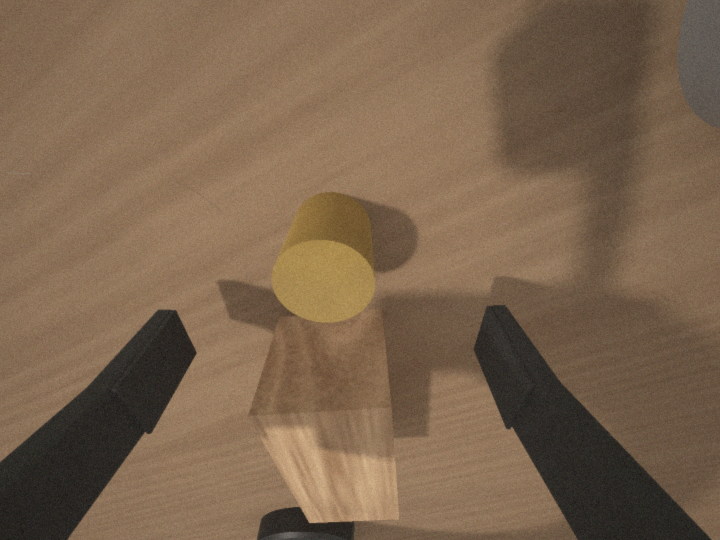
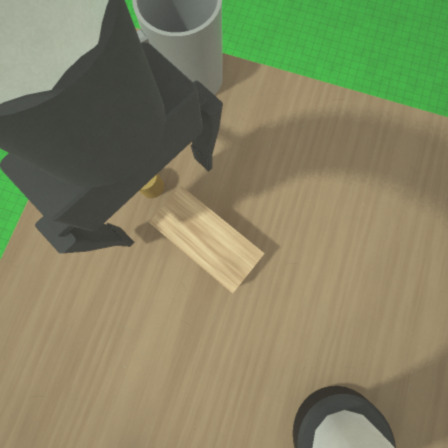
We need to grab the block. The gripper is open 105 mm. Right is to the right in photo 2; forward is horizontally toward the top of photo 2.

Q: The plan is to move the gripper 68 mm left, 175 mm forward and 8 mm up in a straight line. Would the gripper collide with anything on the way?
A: Yes
